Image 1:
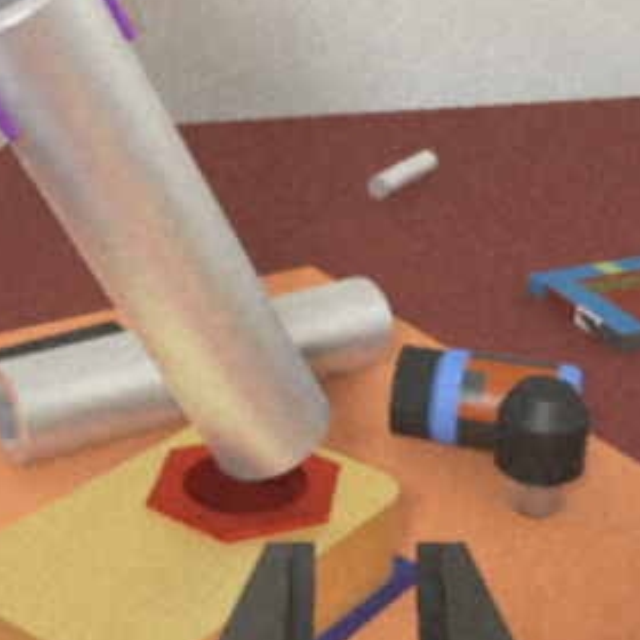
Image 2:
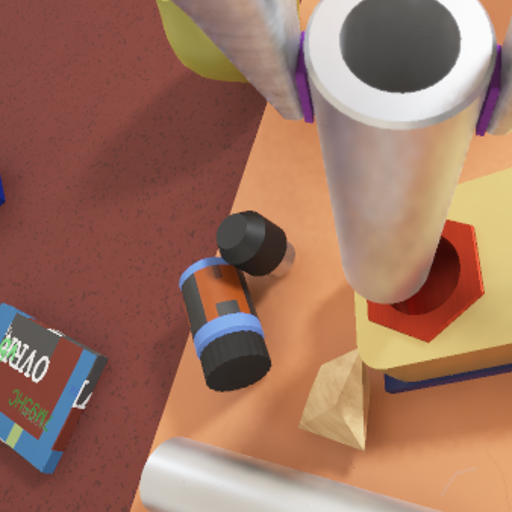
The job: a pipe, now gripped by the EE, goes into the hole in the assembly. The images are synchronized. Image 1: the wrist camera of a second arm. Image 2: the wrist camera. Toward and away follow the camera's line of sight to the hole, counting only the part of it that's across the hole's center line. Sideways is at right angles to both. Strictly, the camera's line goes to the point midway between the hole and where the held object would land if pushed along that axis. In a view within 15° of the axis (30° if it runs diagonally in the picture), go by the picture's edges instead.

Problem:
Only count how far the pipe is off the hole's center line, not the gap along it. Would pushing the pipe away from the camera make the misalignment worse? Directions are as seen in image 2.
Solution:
Yes
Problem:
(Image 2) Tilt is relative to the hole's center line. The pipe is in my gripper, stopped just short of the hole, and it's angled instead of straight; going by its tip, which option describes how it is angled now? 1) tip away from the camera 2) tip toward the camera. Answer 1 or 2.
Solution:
1
